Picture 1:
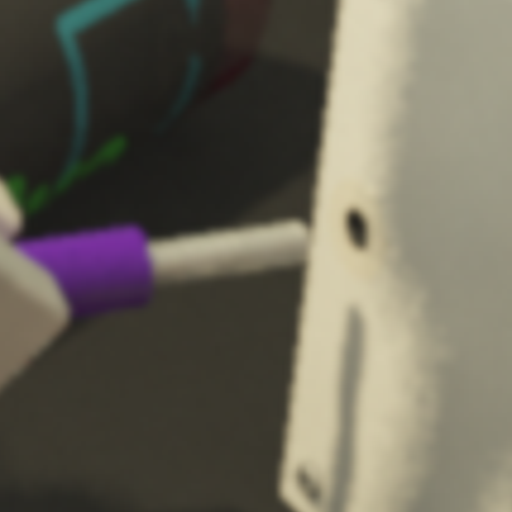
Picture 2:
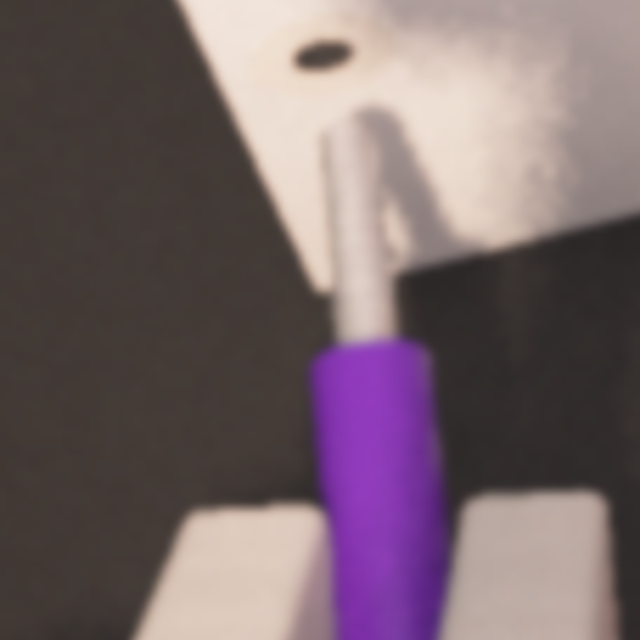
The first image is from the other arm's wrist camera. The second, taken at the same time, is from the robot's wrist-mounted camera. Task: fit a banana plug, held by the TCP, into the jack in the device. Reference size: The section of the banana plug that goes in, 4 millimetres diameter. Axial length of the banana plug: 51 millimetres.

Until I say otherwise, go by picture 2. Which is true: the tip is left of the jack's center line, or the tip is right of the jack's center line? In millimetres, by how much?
1 mm right
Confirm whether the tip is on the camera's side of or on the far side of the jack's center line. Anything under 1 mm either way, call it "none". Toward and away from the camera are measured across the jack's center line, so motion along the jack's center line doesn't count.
none
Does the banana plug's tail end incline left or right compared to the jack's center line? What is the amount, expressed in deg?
5 degrees left
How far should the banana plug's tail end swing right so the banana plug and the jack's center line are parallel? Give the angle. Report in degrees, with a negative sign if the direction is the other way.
5
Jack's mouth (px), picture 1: [357, 229]
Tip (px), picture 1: [304, 242]
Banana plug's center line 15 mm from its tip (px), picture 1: [165, 263]
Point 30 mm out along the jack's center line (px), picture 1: [91, 285]
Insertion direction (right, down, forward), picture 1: [0.88, -0.21, 0.42]
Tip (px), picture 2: [346, 129]
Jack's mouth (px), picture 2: [323, 56]
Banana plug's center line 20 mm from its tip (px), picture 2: [373, 392]
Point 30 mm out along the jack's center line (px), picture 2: [402, 439]
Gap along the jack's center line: 7 mm
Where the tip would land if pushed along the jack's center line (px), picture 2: [330, 52]
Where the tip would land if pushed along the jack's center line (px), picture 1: [360, 230]
